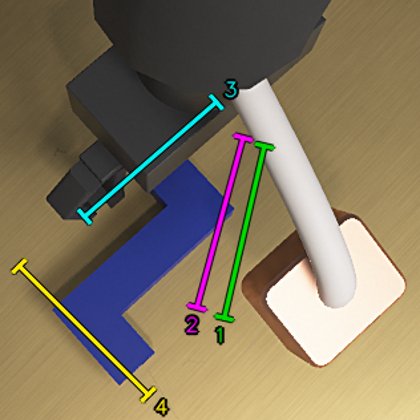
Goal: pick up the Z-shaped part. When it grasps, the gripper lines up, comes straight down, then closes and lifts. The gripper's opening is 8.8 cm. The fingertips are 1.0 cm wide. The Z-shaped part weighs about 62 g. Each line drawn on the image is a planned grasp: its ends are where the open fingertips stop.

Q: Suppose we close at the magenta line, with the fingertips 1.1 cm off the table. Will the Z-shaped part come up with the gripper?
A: No.
